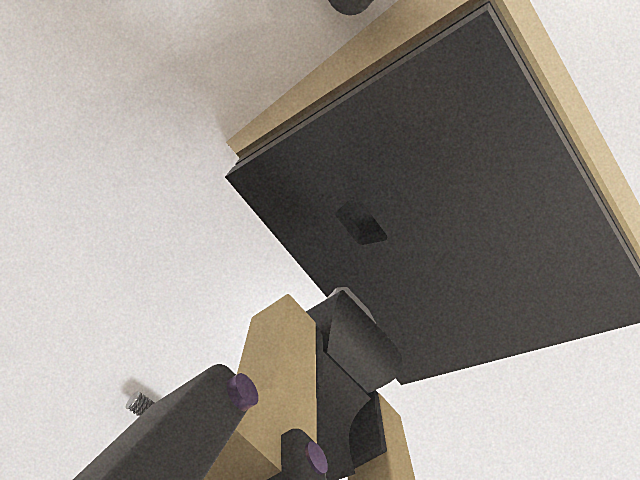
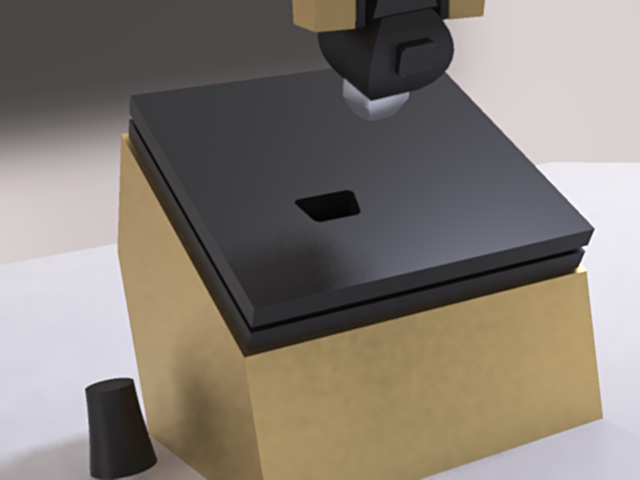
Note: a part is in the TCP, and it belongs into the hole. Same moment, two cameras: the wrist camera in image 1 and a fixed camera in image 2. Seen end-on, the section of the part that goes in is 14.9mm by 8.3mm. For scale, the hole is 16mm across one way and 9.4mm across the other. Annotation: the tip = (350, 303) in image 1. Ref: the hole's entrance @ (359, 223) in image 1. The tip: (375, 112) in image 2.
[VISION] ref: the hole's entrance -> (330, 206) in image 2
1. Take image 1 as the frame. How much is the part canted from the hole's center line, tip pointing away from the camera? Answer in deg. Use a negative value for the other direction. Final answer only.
5
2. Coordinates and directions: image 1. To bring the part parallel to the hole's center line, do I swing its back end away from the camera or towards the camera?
away
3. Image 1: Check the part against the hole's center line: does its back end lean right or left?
right
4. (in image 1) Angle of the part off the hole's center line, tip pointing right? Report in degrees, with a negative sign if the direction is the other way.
-2
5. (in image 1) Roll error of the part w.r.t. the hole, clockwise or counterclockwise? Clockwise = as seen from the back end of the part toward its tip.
counterclockwise
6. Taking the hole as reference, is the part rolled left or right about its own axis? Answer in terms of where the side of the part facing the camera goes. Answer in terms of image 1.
left
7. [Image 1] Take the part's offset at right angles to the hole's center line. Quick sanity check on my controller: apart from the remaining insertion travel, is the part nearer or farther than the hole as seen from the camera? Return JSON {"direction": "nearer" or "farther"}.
{"direction": "farther"}
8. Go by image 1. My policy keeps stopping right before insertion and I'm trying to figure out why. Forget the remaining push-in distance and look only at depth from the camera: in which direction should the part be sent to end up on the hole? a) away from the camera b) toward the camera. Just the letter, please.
b
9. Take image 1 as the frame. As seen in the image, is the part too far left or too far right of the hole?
Too far right
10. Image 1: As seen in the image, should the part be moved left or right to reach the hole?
Left
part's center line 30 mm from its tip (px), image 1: (323, 393)
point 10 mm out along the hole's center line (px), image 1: (351, 244)
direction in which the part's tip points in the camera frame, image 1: [0.23, -0.53, 0.81]
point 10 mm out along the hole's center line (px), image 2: (337, 173)
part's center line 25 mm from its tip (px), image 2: (390, 10)
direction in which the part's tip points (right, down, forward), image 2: [-0.09, 0.79, 0.60]
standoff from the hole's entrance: 26.1 mm
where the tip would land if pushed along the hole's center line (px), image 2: (355, 202)
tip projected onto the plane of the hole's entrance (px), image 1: (372, 241)
